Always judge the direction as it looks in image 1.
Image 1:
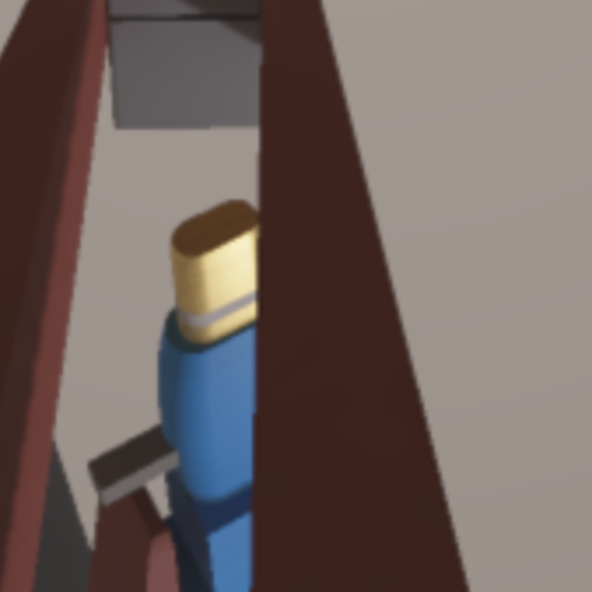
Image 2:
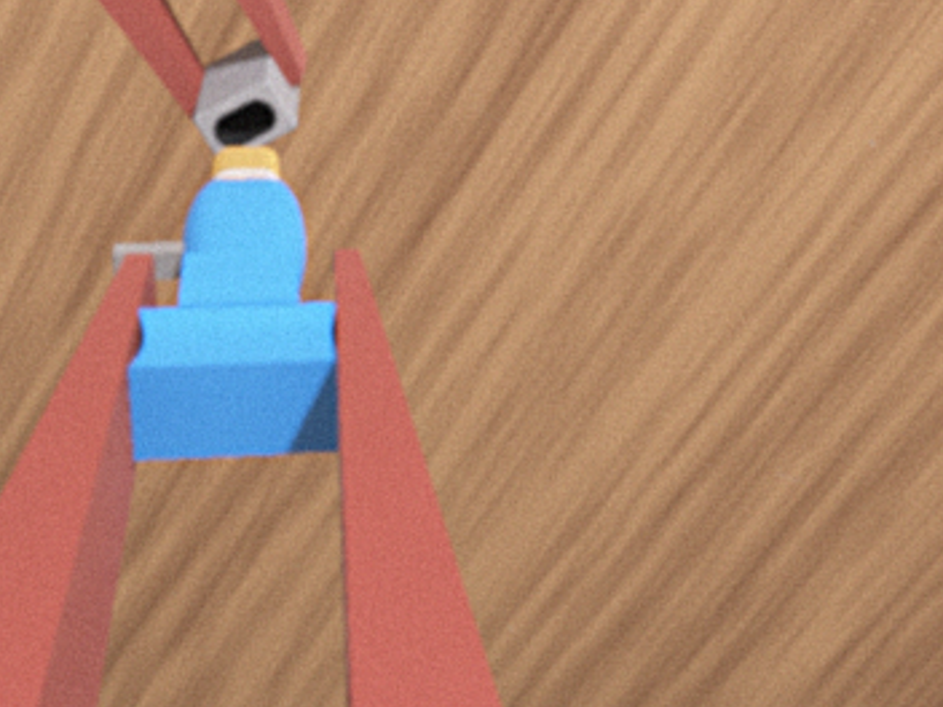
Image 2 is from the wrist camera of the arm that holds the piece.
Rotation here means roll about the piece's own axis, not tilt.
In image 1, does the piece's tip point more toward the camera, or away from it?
toward
